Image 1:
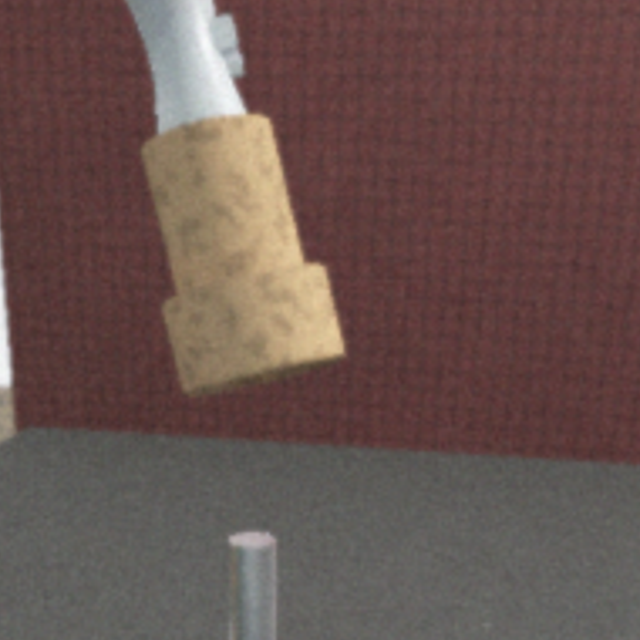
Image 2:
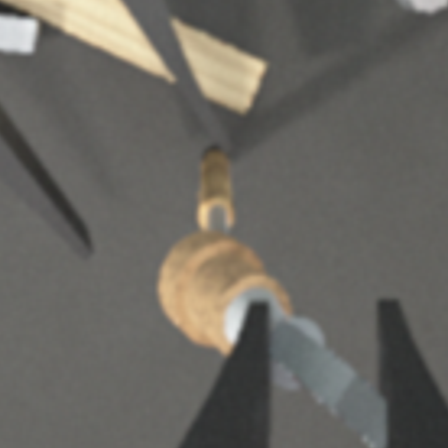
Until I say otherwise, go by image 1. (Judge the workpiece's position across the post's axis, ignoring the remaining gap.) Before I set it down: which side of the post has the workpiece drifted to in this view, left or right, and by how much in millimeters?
Right, 1.4 millimeters
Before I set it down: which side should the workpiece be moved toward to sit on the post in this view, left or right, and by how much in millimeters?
Left, 1.4 millimeters
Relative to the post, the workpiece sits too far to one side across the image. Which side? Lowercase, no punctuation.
right
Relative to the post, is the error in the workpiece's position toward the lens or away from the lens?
Toward the lens
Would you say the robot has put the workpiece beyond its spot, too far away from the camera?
No
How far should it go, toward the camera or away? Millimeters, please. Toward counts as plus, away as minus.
-2.4 mm
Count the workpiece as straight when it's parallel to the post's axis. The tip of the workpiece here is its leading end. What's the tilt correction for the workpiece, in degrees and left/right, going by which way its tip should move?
14° left
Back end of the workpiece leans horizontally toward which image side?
Left
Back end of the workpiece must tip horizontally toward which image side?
Right
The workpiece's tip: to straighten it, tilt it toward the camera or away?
Away, by 14°.
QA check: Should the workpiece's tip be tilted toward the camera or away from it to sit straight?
The tip should be tilted 14° away from the camera.
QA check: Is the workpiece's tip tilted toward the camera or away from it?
The tip is tilted 14° toward the camera.
